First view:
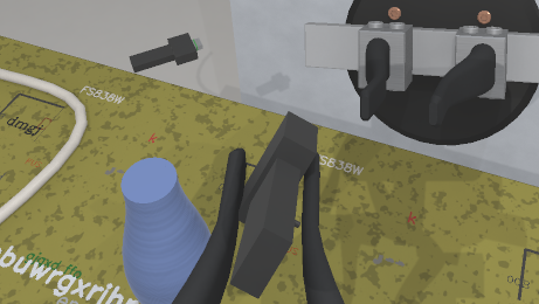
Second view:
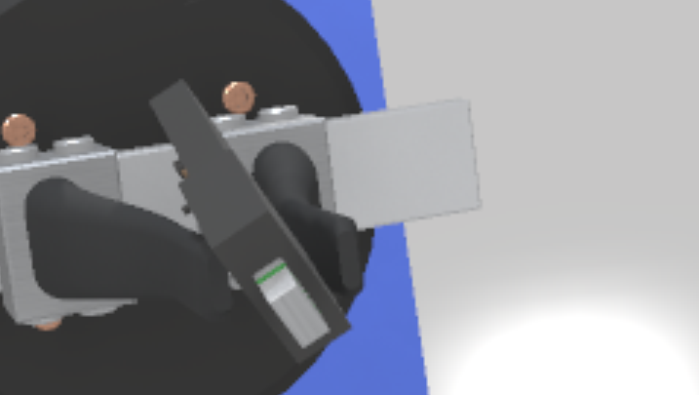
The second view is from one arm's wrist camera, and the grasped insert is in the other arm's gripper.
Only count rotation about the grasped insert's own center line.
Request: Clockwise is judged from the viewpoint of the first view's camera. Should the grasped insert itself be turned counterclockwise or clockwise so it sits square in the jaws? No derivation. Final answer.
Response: Counterclockwise
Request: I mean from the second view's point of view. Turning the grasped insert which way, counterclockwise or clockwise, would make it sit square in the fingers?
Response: Clockwise
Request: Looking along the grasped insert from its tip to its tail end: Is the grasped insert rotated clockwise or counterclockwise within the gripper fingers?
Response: Counterclockwise
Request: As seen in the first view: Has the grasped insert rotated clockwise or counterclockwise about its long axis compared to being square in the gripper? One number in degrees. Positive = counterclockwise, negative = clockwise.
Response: -29
